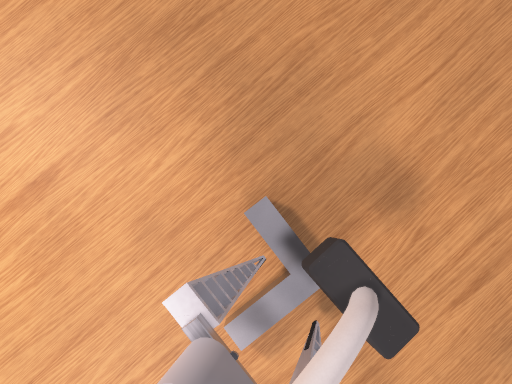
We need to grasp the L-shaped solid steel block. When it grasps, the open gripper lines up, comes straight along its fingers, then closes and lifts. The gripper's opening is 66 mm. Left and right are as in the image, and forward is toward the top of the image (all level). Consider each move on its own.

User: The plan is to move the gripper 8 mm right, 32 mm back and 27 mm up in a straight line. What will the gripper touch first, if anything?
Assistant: Nothing

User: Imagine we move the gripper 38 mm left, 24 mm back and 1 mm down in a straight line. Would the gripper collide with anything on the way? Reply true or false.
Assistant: false

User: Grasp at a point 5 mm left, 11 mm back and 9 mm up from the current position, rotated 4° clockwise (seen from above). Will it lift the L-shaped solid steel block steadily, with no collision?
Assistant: No.

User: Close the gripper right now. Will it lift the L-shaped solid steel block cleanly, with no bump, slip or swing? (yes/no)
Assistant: yes

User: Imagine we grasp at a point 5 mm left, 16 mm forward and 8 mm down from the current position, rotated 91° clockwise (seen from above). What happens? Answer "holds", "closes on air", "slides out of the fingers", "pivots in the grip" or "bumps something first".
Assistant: holds

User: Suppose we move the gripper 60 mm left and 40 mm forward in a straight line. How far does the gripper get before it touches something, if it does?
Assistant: About 22 mm

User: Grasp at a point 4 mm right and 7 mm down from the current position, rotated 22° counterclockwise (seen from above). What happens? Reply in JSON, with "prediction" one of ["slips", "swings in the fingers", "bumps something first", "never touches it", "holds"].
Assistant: {"prediction": "swings in the fingers"}

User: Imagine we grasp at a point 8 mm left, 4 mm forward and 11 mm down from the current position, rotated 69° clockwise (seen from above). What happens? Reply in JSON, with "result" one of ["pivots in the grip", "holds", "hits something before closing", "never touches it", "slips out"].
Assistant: {"result": "hits something before closing"}

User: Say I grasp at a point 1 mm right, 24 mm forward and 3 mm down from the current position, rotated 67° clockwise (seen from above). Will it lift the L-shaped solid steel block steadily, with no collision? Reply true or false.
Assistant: false

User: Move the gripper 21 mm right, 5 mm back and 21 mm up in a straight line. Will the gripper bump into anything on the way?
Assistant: No
